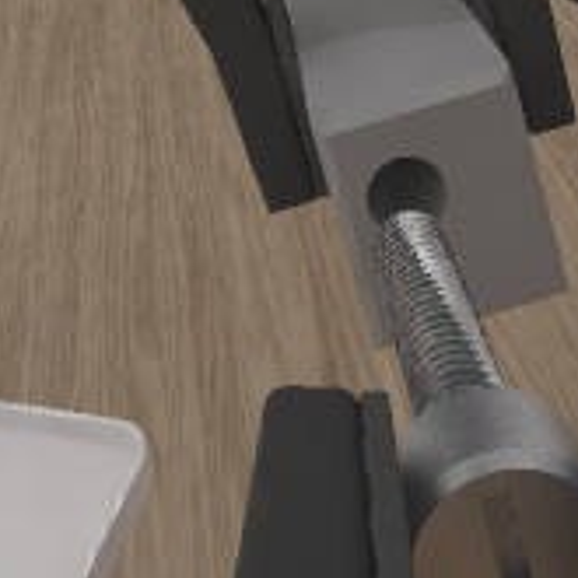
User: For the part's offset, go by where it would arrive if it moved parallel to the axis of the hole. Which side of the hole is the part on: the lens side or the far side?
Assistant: the lens side
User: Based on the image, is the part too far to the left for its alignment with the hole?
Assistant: Yes
